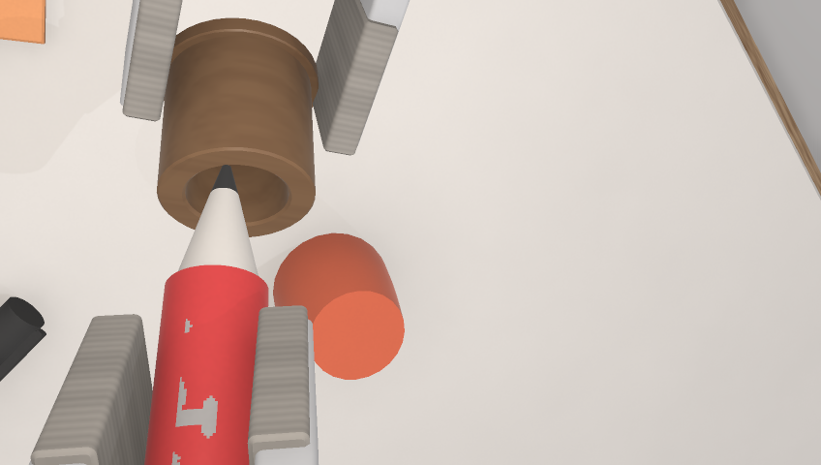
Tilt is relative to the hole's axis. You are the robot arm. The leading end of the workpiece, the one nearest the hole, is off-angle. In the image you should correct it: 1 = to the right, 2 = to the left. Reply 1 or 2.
2

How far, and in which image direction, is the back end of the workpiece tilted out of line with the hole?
2° to the left

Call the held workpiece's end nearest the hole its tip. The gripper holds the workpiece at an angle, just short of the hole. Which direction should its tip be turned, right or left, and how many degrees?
Left, 2 degrees

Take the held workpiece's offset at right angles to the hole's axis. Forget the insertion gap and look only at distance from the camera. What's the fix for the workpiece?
Move it away from the camera.

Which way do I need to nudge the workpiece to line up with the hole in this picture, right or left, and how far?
Right, 1.9 mm

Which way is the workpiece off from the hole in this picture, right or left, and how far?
Left, 1.9 mm

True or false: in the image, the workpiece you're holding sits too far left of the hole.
True
